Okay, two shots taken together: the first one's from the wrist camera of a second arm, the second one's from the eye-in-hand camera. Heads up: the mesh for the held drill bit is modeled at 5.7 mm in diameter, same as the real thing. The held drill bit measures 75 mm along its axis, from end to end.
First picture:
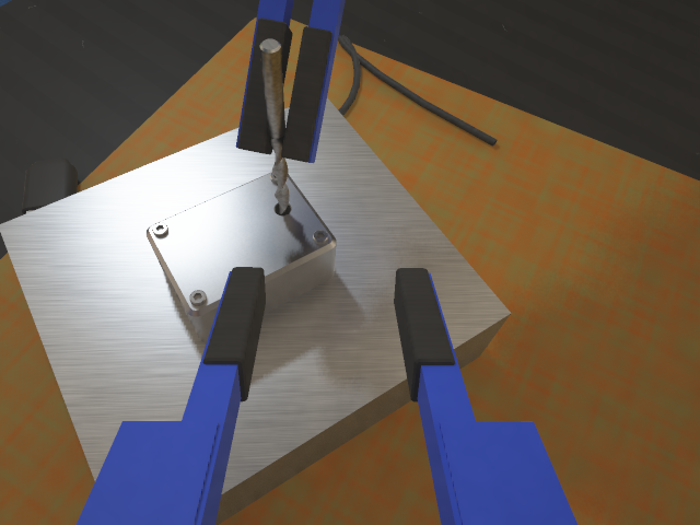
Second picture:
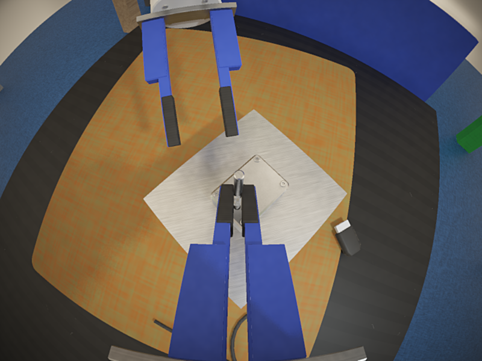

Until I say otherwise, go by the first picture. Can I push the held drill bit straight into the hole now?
Yes. It's lined up and straight, so guide it straight in.
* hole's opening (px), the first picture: x=282, y=208
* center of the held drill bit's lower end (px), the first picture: x=283, y=208
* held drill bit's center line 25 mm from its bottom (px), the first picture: x=279, y=166
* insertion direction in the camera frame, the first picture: [-0.04, 0.51, 0.86]
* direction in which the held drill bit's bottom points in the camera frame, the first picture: [-0.04, 0.52, 0.86]
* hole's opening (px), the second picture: x=236, y=206
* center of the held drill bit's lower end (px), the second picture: x=236, y=206
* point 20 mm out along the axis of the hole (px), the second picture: x=237, y=200
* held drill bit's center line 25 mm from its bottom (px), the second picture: x=237, y=198
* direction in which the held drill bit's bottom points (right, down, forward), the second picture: [-0.04, 0.34, 0.94]
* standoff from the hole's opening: 0 mm
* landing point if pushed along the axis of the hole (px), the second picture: x=236, y=206
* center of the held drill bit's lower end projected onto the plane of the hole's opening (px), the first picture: x=283, y=208
